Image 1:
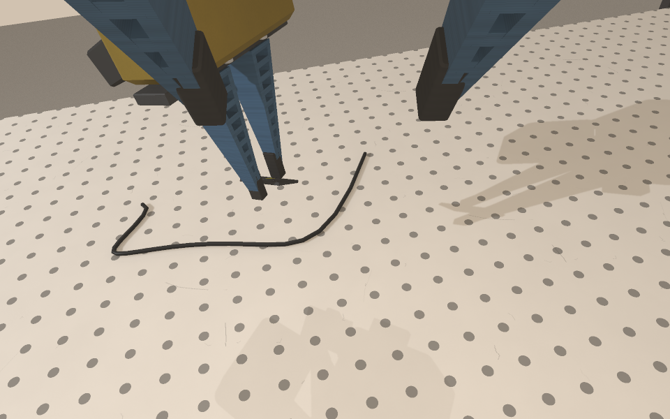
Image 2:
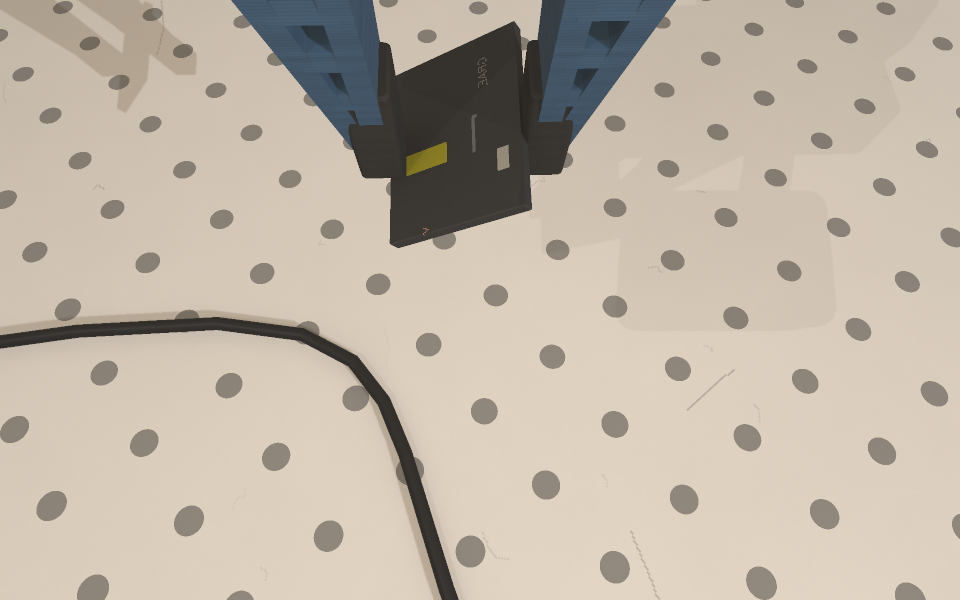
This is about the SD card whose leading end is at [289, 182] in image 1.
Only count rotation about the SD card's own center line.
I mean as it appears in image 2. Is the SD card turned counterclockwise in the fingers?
yes
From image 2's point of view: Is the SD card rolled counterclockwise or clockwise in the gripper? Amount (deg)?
31.7° counterclockwise
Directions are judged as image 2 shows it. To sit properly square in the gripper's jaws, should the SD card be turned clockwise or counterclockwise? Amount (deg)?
31.7° clockwise
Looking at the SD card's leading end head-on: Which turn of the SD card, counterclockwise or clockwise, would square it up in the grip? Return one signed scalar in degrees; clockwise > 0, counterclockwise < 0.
-31.7
